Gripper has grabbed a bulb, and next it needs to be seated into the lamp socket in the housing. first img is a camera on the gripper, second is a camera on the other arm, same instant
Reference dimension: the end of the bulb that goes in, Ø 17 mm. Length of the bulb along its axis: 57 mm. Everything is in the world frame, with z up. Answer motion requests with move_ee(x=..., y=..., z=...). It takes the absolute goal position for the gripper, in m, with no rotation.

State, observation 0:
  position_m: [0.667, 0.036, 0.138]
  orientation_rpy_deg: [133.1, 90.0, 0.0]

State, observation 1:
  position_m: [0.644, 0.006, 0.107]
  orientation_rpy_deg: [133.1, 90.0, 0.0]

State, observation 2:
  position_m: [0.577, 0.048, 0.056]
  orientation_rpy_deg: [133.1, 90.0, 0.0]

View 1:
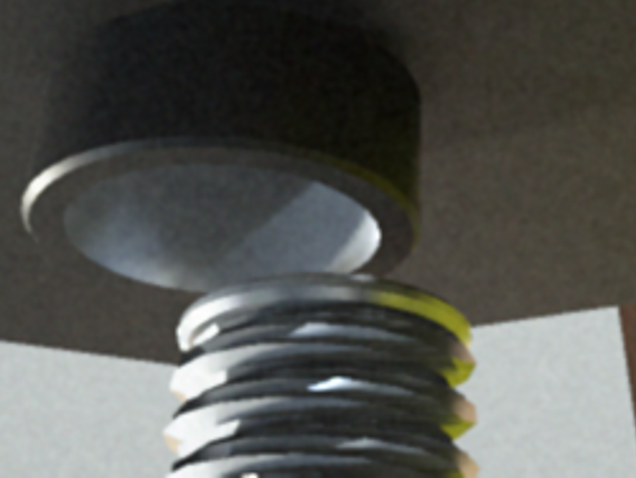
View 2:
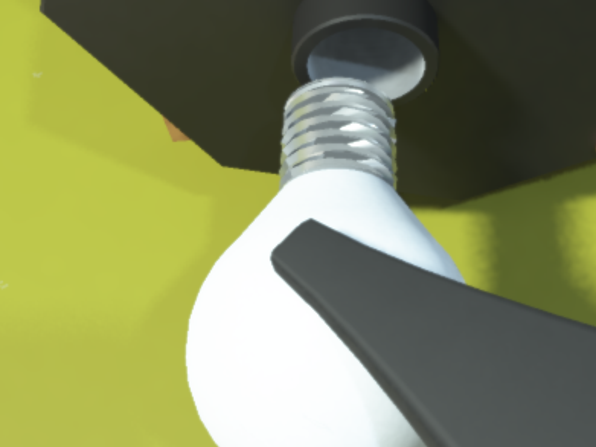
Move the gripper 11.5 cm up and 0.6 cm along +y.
move_ee(x=0.577, y=0.054, z=0.171)

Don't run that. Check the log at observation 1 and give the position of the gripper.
[0.644, 0.006, 0.107]
